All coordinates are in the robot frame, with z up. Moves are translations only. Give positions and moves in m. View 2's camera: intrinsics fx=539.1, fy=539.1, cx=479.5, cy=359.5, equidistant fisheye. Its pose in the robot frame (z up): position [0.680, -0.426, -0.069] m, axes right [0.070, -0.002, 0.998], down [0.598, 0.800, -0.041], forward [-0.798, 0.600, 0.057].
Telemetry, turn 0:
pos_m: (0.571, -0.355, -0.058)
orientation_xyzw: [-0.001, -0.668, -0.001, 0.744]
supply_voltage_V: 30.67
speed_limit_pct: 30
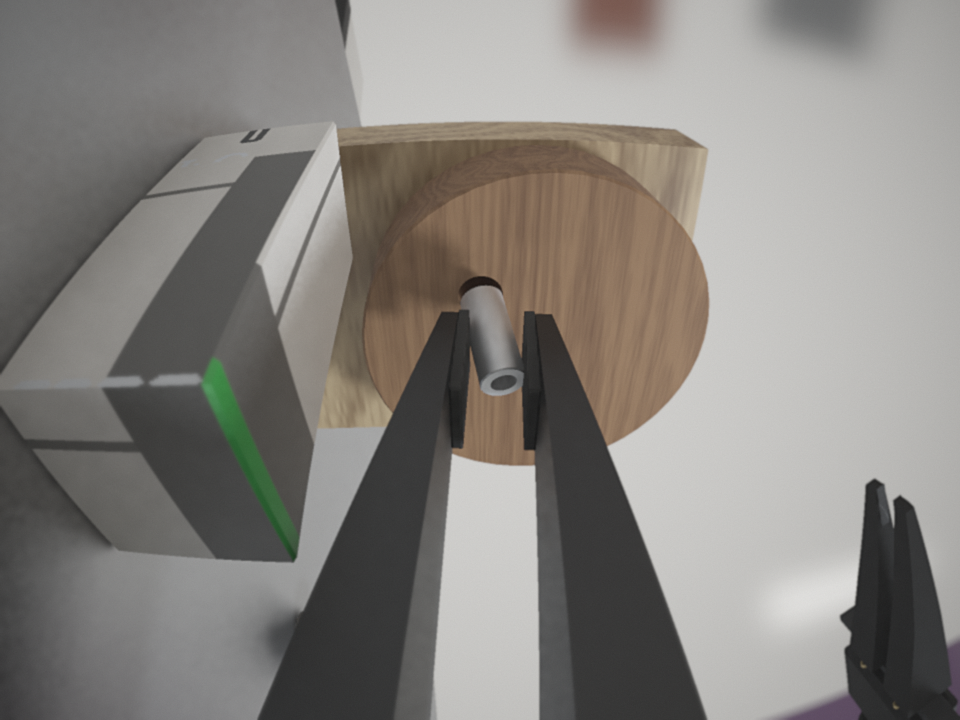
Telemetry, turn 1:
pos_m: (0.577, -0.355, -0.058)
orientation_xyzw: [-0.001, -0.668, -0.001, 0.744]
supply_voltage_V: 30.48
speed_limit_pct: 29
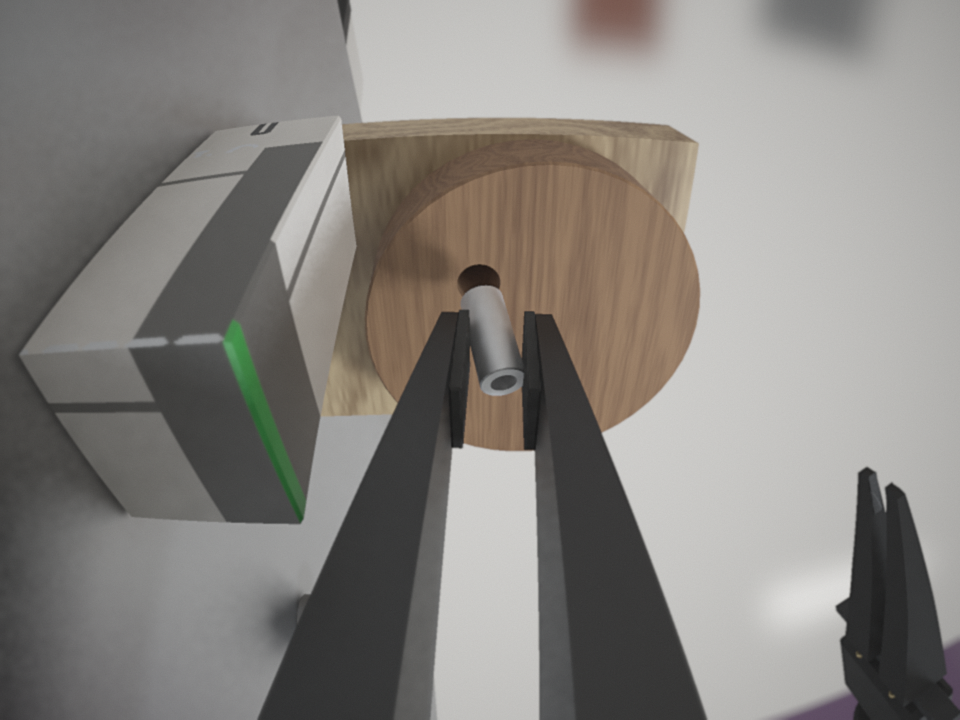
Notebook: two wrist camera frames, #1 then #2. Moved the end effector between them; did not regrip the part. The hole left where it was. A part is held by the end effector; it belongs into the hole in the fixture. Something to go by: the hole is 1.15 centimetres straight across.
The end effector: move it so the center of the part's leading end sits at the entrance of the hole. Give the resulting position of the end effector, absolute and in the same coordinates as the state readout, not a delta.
(0.567, -0.354, -0.058)

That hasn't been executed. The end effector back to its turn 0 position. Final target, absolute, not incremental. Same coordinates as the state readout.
(0.571, -0.355, -0.058)

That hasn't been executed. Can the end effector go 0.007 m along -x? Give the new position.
(0.570, -0.355, -0.058)

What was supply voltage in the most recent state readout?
30.48 V
